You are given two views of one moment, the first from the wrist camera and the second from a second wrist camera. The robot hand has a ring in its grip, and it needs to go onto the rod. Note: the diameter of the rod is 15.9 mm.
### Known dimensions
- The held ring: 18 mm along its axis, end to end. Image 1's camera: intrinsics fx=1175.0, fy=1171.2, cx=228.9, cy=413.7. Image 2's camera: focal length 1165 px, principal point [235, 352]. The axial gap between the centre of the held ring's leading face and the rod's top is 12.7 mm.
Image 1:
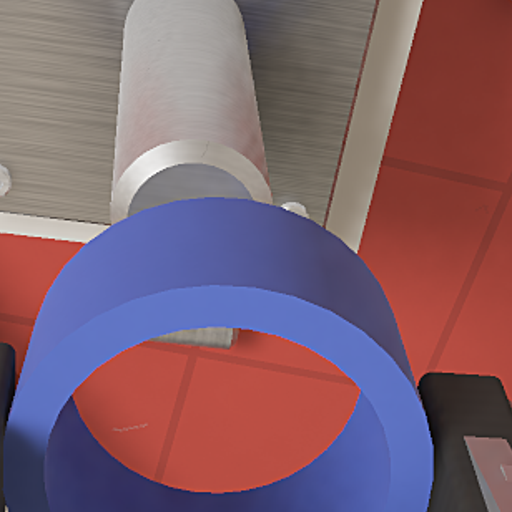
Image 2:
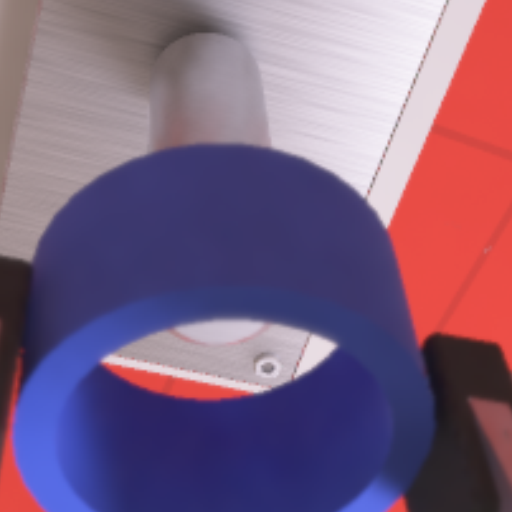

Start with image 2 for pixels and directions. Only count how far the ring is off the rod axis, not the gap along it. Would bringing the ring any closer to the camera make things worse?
Yes
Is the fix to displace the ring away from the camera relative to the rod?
Yes
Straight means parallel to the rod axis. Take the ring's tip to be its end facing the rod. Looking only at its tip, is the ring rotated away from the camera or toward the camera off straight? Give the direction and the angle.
Toward the camera, 7°
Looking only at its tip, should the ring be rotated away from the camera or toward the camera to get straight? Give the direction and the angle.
Away from the camera, 7°
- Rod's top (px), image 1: [192, 223]
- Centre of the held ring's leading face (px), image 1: [216, 371]
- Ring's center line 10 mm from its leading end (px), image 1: [217, 427]
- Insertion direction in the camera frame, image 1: [-0.05, -0.60, 0.80]
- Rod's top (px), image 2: [218, 295]
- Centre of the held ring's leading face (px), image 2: [214, 296]
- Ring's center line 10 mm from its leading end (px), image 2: [220, 373]
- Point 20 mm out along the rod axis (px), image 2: [225, 419]
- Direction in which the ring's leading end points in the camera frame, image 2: [-0.06, -0.69, 0.72]
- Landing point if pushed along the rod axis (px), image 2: [210, 224]
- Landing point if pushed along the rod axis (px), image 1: [211, 298]
